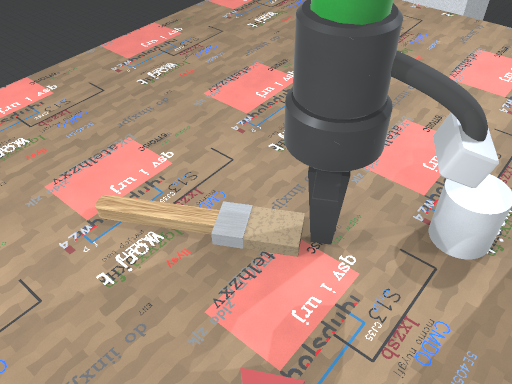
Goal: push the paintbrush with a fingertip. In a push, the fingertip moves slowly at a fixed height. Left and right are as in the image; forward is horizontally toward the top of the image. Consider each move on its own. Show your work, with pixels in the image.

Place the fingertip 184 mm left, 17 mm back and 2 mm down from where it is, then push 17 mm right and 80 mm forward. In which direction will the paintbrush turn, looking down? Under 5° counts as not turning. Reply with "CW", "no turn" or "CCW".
Center of mass: (213, 221)
Path: (92, 257) to (132, 188)
Looking along the push, its line passes 85 mm left of the center of mass.
Pushing on the left turns it clockwise.
Answer: CW

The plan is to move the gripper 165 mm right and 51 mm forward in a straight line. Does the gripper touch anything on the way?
Path of the gripper's tip: (321, 237) to (500, 191)
Height above the table: 6 mm to 6 mm
After 88 mm, a finger hits the plastic cylinder at (445, 187).
Answer: Yes

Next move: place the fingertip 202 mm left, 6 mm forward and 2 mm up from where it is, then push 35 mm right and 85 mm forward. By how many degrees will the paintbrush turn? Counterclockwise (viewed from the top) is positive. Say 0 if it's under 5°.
Center of mass: (213, 221)
Path: (76, 232) to (138, 165)
Looking along the push, its line passes 99 mm left of the center of mass.
Pushing on the left turns it clockwise.
Answer: -32

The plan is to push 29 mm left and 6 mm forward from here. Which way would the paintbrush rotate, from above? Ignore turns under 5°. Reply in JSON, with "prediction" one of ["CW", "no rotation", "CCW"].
Center of mass: (213, 221)
Path: (321, 237) to (285, 231)
The line of the push goes through the center of mass.
That leaves almost no lever to turn it.
Answer: {"prediction": "no rotation"}
